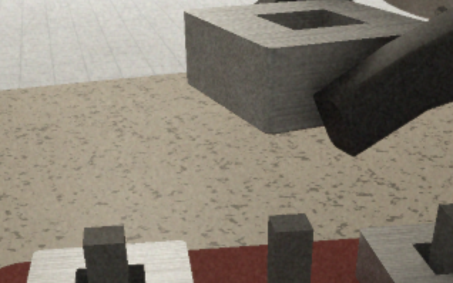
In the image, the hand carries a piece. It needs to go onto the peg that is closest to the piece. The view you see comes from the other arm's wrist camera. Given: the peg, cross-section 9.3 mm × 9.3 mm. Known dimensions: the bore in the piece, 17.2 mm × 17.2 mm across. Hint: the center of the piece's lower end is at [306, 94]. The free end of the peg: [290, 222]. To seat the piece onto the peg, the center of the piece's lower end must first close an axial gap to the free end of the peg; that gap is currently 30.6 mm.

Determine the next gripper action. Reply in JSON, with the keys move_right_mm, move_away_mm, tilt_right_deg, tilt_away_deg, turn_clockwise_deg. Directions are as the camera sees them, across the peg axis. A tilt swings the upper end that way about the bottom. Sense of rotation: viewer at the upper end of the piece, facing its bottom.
{"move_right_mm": -2.2, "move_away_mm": 0.7, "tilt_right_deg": 0, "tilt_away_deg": 0, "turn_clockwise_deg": 17}
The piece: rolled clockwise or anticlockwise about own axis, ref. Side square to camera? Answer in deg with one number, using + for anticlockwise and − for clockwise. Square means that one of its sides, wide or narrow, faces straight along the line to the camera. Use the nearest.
31
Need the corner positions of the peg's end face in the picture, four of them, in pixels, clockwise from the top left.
[268, 215], [304, 213], [313, 229], [275, 232]
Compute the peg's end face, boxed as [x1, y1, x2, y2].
[268, 213, 313, 232]
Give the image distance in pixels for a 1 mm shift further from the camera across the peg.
1.8
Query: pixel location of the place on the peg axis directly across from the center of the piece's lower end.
[296, 93]
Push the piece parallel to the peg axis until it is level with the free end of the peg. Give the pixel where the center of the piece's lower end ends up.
[299, 224]
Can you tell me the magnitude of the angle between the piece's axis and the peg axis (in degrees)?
0
